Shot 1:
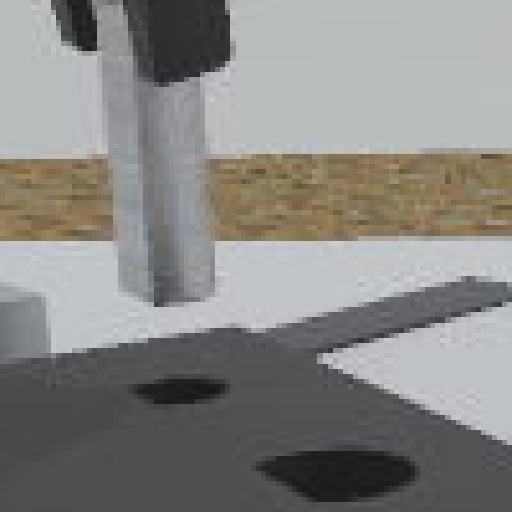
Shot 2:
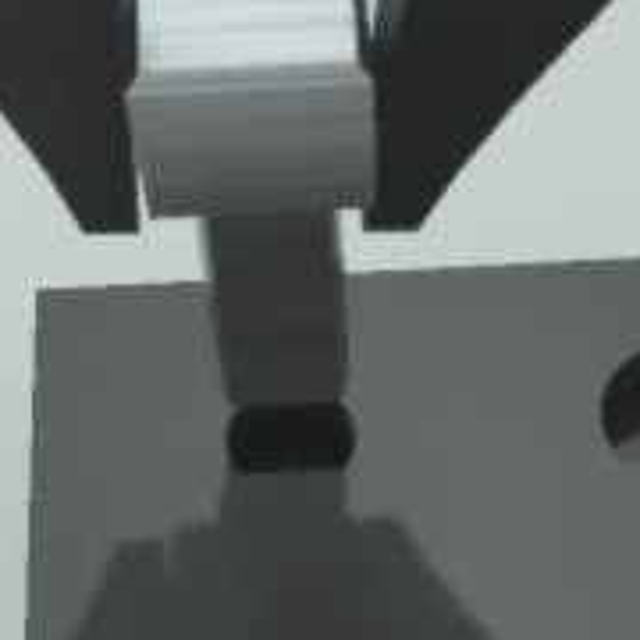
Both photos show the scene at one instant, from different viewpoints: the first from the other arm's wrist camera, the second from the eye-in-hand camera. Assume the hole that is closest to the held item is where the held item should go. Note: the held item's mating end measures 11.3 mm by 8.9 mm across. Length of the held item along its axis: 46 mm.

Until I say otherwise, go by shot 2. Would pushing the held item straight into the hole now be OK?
Yes. It's lined up and straight, so slide it straight in.
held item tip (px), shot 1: (164, 295)
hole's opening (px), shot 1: (172, 390)
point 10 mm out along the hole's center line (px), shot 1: (165, 299)
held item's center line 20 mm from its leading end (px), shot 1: (148, 105)
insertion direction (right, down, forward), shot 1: [0.05, 0.95, 0.31]
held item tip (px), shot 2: (285, 376)
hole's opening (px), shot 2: (290, 437)
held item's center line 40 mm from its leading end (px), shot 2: (251, 48)
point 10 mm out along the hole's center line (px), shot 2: (284, 378)
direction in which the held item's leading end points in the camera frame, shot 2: [0.00, 0.44, 0.90]
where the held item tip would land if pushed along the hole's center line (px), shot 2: (291, 439)
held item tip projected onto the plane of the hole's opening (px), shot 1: (171, 391)
